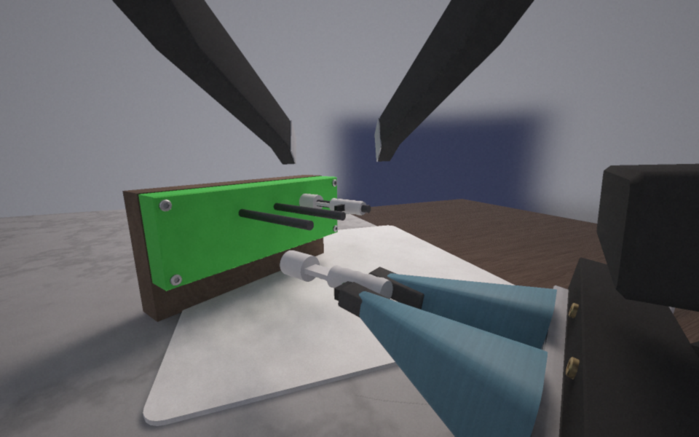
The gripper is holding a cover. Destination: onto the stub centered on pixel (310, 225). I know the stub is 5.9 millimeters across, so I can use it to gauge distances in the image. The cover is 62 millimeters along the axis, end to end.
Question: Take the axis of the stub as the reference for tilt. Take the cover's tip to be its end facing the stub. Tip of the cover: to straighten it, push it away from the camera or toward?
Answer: Toward
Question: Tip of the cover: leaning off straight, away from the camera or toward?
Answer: Away
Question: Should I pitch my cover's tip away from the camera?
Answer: No.
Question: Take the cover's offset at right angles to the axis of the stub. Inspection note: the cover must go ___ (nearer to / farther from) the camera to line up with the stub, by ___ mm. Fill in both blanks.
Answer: Farther from, 10.6 mm
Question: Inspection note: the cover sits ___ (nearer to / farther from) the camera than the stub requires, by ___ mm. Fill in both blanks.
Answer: Nearer to, 10.6 mm
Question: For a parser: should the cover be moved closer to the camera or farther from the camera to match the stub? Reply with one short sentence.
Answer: It should be moved farther from the camera.
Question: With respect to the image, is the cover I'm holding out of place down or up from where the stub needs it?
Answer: down
